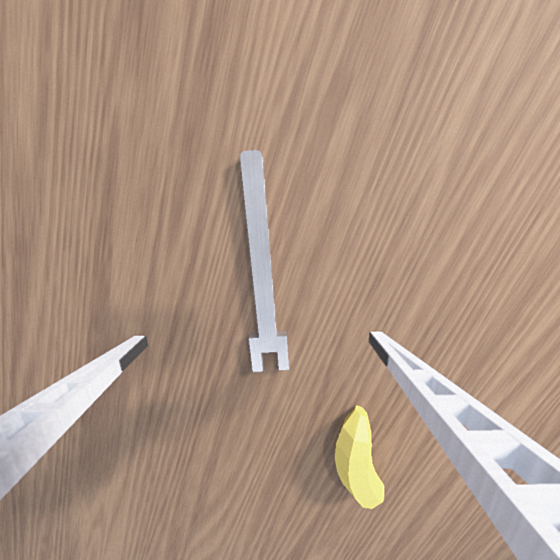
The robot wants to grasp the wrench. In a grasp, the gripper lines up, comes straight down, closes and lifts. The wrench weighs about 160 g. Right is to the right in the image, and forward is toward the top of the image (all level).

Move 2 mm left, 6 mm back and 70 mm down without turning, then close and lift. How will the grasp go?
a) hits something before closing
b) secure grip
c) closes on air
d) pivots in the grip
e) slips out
b
